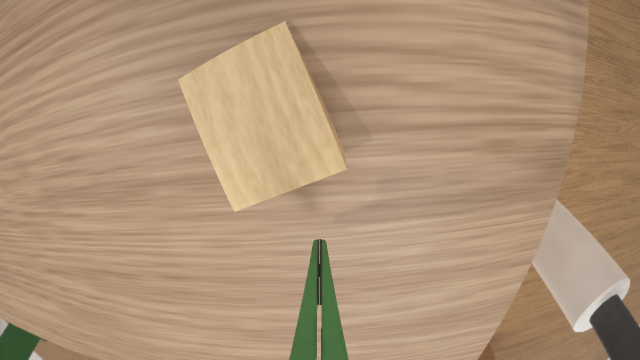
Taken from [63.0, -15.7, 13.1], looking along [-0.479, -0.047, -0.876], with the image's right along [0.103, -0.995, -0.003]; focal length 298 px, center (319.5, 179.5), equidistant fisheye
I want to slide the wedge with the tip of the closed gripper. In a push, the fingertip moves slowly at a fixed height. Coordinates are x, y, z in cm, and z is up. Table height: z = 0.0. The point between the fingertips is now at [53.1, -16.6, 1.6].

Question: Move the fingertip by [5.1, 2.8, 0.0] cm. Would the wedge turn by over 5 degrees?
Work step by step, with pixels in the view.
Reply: The push goes from [319, 243] to [266, 144].
In the view, it goes mostly up.
The center of mass is at [266, 132]. Projected to the push's height, it's at [263, 139].
The push's line passes through the center of mass.
Pushing up, through the center of mass, slides it with almost no turn.
Answer: No
